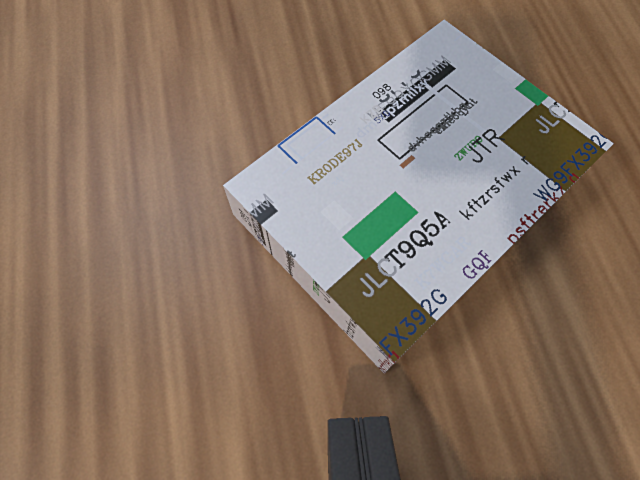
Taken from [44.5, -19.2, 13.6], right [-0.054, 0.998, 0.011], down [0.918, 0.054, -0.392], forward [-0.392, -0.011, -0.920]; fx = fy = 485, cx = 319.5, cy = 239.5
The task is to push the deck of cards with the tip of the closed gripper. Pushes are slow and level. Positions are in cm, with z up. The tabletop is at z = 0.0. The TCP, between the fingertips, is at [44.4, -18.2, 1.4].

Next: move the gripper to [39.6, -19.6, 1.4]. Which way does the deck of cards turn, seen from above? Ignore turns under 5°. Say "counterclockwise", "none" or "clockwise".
clockwise

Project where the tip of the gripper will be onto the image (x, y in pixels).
[310, 249]

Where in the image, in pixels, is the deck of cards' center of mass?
[416, 180]

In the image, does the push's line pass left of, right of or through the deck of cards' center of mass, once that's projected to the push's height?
Left of it
